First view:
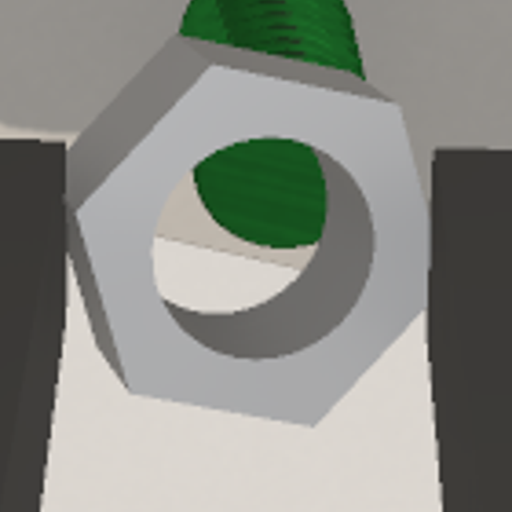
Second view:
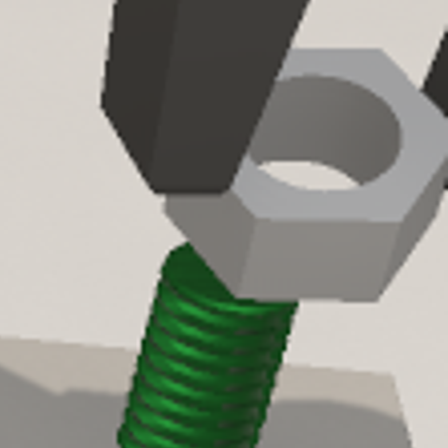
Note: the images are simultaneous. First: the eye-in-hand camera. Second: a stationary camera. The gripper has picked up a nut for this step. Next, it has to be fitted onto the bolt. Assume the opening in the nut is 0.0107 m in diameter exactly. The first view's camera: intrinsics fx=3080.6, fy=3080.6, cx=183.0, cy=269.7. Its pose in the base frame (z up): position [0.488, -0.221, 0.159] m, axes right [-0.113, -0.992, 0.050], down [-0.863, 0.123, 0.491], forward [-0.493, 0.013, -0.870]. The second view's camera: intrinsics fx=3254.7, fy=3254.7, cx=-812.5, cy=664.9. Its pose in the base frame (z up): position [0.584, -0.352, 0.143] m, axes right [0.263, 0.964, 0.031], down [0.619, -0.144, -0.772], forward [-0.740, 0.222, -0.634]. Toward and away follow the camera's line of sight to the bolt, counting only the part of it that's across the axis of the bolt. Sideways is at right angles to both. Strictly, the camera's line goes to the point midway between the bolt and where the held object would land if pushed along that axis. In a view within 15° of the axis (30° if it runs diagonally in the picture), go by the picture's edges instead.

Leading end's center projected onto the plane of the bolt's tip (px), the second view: [282, 270]
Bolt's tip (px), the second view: [233, 271]

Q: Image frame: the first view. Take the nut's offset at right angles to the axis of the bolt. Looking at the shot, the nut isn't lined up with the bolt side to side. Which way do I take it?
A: Right
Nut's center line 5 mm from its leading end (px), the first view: [246, 232]
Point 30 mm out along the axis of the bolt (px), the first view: [344, 496]

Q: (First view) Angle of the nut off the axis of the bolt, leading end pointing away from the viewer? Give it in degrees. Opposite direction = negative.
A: 13
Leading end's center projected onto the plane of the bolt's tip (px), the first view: [217, 167]
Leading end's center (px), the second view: [297, 216]

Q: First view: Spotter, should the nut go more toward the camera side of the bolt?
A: No
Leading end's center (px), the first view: [222, 208]
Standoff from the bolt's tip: 4.4 mm
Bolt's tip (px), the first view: [288, 168]
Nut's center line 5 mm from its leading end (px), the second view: [310, 167]

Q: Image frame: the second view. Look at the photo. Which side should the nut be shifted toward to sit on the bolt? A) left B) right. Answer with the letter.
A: A

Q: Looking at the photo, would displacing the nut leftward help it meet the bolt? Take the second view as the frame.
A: Yes
